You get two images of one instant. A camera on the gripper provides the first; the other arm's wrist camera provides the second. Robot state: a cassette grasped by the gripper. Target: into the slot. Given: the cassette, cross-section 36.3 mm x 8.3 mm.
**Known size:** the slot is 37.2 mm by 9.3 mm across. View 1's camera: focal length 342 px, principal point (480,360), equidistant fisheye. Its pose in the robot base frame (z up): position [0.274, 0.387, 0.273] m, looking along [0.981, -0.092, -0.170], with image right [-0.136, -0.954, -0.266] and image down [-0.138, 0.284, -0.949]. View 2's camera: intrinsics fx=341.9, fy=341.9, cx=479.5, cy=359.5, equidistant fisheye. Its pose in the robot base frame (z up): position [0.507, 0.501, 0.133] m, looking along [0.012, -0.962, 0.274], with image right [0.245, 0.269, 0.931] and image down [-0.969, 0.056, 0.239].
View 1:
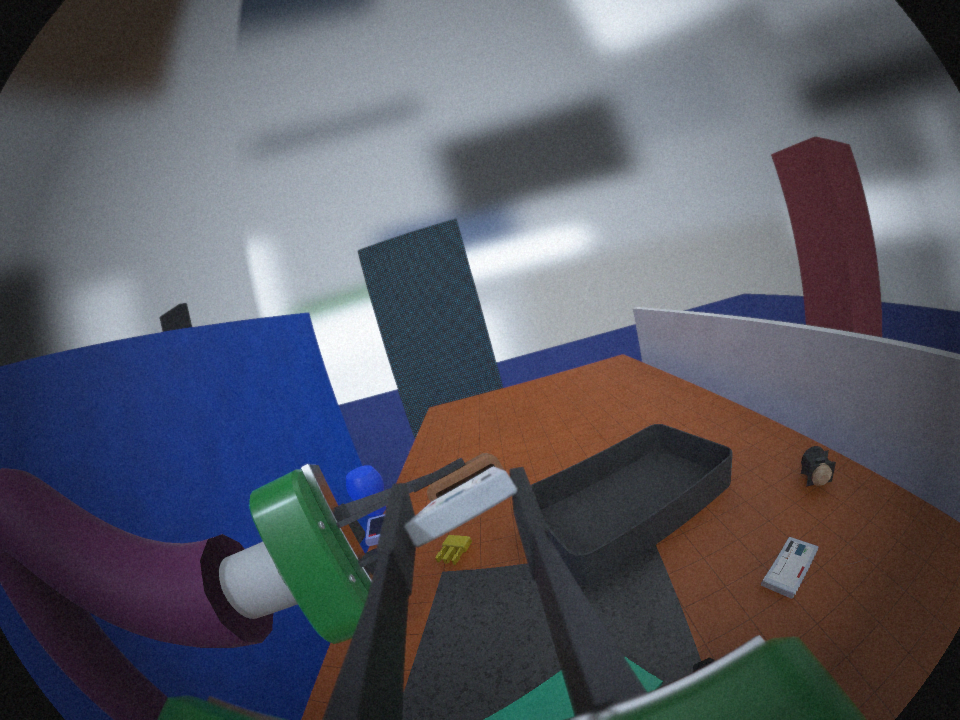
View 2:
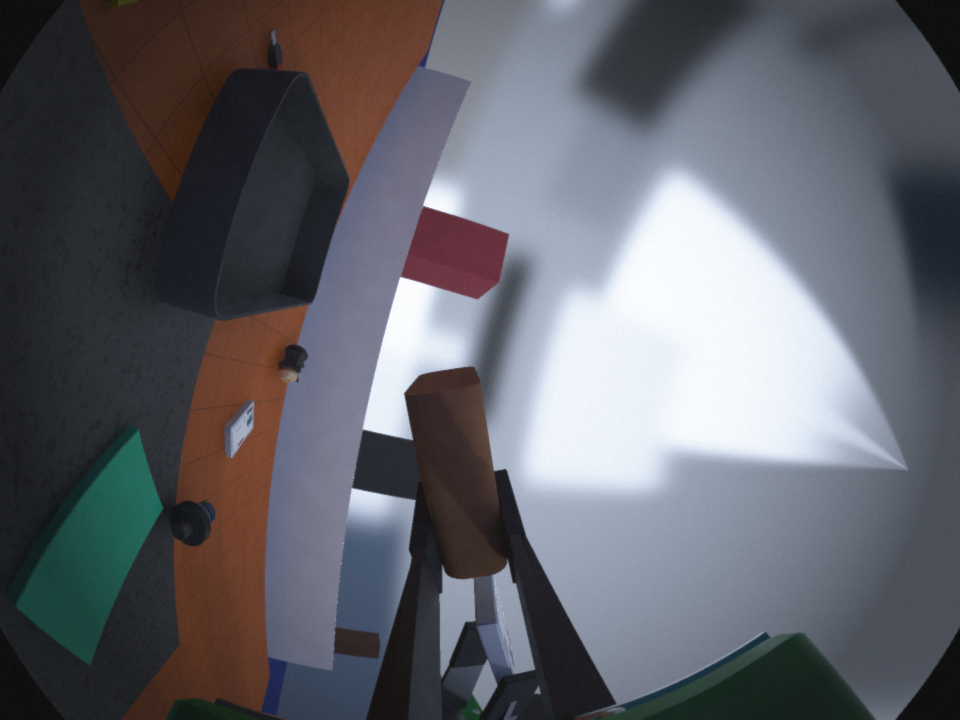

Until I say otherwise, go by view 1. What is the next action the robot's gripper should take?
Tilt the cassette's rear end 2 degrees down in the image, pivoting on its tip. Then slide it straight in.

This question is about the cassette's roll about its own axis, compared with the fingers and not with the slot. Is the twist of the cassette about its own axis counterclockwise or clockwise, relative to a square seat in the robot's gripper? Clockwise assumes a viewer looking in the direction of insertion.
Counterclockwise
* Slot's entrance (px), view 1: (467,485)
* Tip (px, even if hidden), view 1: (466,492)
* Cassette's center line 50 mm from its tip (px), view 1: (461,505)
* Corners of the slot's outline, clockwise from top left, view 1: (434,494), (492,462), (500,476), (442,508)
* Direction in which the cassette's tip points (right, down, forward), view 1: [-0.01, 0.29, 0.96]
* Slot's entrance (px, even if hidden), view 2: (473,540)
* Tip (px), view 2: (484,591)
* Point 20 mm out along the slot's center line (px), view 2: (481,579)
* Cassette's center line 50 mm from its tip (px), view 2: (502,655)
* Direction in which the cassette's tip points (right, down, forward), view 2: [-0.18, -0.98, -0.11]
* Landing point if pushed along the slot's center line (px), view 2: (473,541)
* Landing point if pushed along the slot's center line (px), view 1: (467,485)

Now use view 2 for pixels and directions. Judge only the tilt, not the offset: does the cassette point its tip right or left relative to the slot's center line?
Left

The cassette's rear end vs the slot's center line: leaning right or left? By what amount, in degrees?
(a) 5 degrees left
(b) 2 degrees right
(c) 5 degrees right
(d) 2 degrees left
b
